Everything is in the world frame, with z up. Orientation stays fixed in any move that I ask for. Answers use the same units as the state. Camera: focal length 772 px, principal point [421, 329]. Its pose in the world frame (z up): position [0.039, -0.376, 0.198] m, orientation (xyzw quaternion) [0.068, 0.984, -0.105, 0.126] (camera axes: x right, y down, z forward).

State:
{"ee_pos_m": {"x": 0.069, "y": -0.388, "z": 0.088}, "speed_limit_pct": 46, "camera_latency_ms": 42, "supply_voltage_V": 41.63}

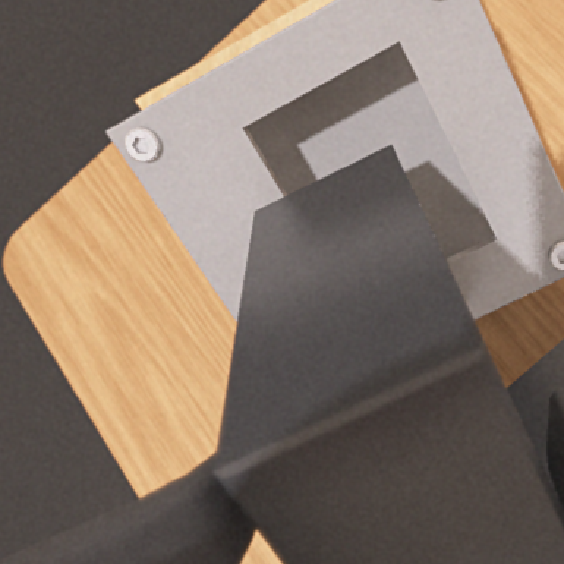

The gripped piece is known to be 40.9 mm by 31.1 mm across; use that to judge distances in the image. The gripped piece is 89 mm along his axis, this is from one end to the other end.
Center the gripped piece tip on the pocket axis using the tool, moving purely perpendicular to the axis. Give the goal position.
{"x": 0.063, "y": -0.400, "z": 0.096}
